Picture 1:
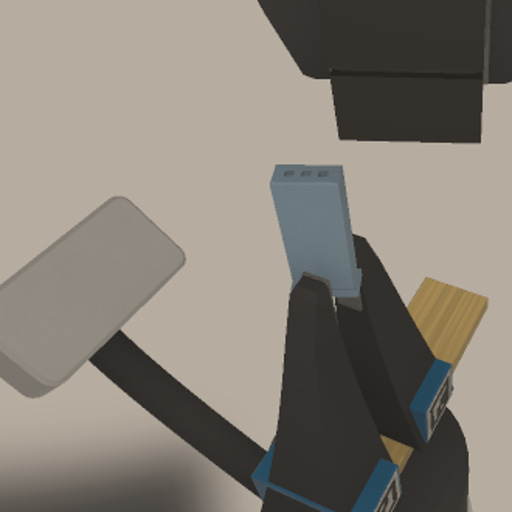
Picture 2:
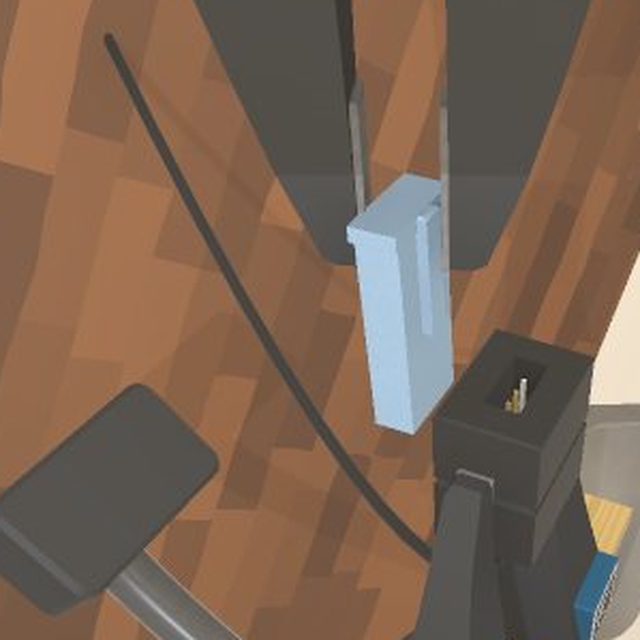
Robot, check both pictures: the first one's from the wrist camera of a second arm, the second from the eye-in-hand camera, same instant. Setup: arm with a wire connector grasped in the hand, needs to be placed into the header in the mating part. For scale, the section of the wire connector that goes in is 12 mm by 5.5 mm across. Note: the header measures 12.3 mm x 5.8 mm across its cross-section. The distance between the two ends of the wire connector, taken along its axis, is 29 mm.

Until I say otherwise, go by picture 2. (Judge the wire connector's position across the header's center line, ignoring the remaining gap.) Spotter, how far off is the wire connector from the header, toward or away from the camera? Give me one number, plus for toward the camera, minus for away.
+14 mm
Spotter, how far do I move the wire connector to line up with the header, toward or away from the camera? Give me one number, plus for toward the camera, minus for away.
-14 mm
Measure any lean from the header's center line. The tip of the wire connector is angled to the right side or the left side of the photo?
It is angled to the right side.
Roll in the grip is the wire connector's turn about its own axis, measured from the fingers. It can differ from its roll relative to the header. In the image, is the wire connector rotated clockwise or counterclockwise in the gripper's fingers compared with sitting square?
clockwise
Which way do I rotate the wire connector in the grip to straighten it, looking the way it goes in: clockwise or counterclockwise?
counterclockwise
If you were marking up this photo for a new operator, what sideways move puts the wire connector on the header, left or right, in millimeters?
Right, 14 mm
